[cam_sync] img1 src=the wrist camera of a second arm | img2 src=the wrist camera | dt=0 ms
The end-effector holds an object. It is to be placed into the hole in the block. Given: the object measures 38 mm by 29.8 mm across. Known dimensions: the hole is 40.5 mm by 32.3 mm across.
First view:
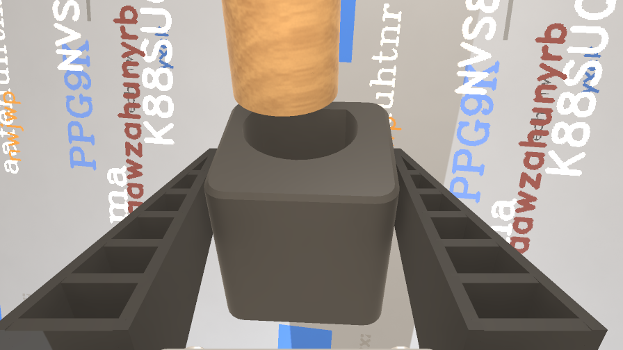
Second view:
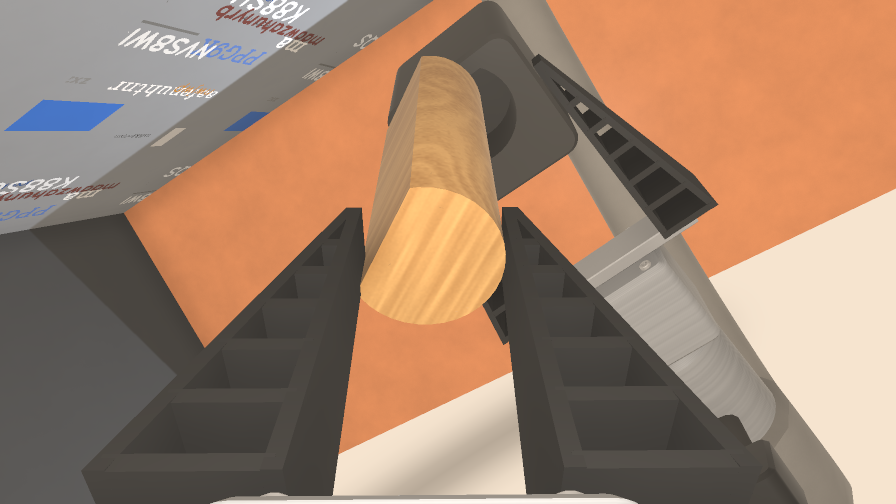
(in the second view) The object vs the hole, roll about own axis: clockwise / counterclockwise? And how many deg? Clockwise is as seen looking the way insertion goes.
counterclockwise, 26°
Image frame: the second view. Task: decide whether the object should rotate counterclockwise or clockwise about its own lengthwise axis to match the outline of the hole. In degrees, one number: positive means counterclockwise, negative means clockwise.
-26
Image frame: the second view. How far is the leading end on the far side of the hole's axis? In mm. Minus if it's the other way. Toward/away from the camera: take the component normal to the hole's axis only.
-7
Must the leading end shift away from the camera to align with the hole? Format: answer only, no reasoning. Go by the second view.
yes
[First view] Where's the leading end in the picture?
[285, 89]
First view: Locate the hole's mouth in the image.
[300, 125]
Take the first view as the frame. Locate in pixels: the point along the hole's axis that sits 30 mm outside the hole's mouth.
[298, 42]
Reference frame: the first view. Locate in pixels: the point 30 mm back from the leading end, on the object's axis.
[281, 5]
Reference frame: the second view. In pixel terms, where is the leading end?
[430, 107]
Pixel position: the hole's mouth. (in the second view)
[464, 118]
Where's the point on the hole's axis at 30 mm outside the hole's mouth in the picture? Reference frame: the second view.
[467, 148]
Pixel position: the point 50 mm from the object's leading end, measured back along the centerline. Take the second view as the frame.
[428, 162]
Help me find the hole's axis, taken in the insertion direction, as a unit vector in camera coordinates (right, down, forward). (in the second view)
[-0.01, -0.53, 0.85]
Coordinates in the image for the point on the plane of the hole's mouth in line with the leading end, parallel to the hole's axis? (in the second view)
[430, 100]
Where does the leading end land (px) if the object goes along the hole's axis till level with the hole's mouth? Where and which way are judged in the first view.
[286, 106]
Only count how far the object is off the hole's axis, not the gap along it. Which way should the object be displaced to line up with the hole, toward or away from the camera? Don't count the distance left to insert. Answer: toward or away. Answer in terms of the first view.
toward
